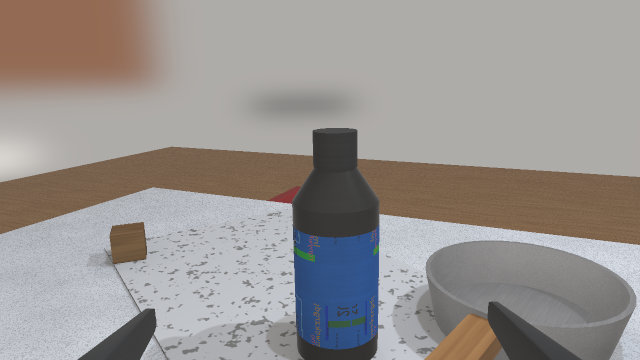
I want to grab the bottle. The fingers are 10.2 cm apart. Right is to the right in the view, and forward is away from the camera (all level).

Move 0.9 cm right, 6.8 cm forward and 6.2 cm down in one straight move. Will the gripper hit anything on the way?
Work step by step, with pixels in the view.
Path of the gripper's tip: (321, 313) to (342, 353)
Height above the table: 11.1 cm to 4.9 cm
Nothing is in the way.
Answer: No
